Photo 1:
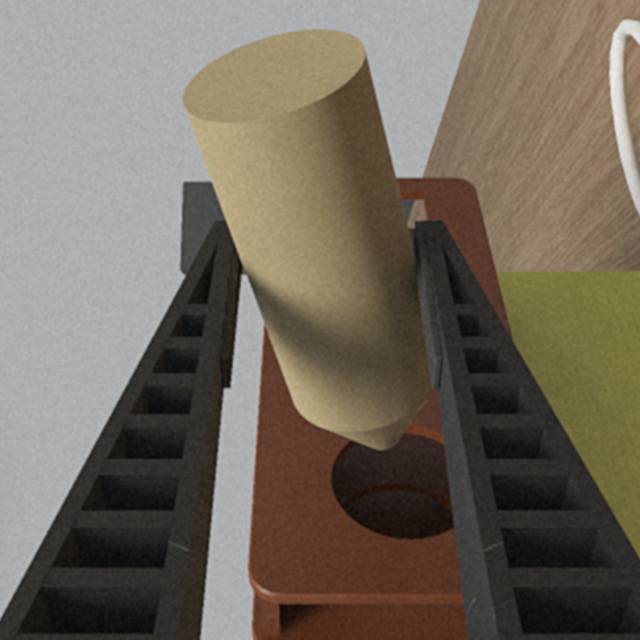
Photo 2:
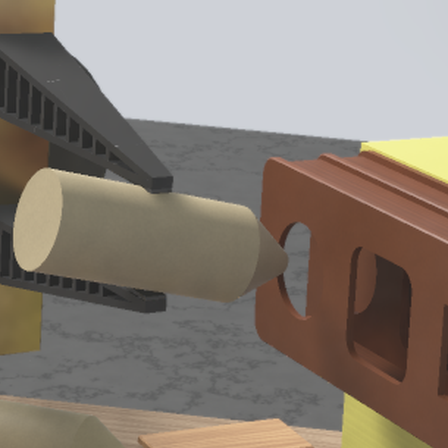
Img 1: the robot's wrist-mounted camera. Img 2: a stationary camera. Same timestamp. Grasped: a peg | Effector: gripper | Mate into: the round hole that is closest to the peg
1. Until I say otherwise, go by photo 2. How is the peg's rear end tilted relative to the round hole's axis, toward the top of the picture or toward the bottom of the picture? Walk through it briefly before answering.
Tip at (282, 262)
50 mm back along its center line: (116, 233)
If it were straight, that would be at (107, 280)
The difference has a component of 46.5 px toward the top of the picture
At about 3.96 px/mm, that's 46.5 / 3.96 = 11.7 mm
Its rear end leans asin(11.7 / 50) = 14° that way, so its tip points toward the bottom of the picture
So: up

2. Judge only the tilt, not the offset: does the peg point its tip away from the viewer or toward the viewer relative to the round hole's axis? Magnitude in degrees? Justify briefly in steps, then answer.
If it were straight, the peg would be seen about 62° from end-on
It's seen about 58° from end-on
Its rear end leans 62 - 58 = 4° toward the viewer, so its tip points away from the viewer
So: away, 4°

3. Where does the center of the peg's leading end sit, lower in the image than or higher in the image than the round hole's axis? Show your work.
Tip at (282, 262), round hole at (299, 270)
Gap along the axis ≈ 7.1 mm
Pushed straight in, it lands at (306, 260)
Its miss has a component of 9.7 px toward the top of the picture
Scale that way ≈ 3.74 px/mm
Offset = 9.7 / 3.74 = 2.6 mm
So: higher

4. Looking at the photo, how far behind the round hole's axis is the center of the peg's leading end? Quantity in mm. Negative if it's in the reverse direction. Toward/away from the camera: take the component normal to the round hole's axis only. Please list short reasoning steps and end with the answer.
Photo 2: tip at (282, 262), round hole at (299, 270)
Photo 1: tip at (384, 437), round hole at (404, 478)
Let g be the gap along the axis, d the offset away from photo 2's camera, and s the offset downward in photo 2
s ≈ -2.6 mm
In photo 2 it looks 4.3 mm out along the axis: 0.88 g + 0.47 d = 4.3
In photo 1 it looks 6.7 mm out along the axis: 0.66 g - 0.67 d + 0.33 s = 6.7
Solving: g = 7.1 mm, d = -4.2 mm
So: -4.2

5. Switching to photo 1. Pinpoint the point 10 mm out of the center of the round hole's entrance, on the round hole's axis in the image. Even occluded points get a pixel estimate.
(408, 439)

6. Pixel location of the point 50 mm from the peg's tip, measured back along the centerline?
(313, 206)

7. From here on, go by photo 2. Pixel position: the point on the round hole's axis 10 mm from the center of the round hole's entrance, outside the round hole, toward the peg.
(266, 274)

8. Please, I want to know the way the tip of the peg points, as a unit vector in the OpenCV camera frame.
[0.78, 0.22, 0.59]

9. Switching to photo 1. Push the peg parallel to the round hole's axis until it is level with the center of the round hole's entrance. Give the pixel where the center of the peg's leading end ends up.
(382, 465)

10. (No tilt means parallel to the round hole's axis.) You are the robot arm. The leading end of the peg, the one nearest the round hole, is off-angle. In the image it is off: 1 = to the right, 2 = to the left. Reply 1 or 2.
1

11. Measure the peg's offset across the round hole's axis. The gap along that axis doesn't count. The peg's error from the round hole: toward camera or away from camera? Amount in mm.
Away from camera, 2.8 mm.
